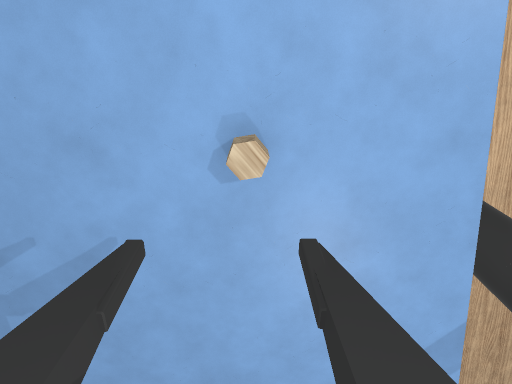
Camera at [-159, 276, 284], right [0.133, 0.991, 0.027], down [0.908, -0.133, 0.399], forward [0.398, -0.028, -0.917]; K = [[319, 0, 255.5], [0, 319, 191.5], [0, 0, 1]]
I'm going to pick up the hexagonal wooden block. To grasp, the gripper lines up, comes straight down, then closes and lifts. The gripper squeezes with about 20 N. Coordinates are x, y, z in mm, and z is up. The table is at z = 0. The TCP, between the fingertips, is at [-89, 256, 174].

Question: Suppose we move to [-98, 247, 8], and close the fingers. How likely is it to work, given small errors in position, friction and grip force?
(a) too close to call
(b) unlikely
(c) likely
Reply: b
